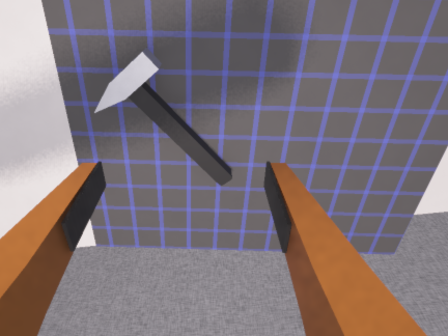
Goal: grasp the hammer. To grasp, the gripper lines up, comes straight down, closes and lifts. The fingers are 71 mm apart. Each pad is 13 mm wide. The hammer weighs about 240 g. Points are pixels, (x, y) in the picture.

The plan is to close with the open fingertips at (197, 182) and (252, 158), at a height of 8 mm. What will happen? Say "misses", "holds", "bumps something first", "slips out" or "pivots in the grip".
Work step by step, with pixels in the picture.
Way in: clear.
The fingers overlap it by 8 mm from their tips.
Width at the pads: 21 mm
Once gripped, the pads press on it about 5° from head-on.
Weight: about 240 g
Center of mass: (135, 86), 136 mm horizontally from the middle of where it's gripped
That's more twist than the pads can resist.
Answer: pivots in the grip
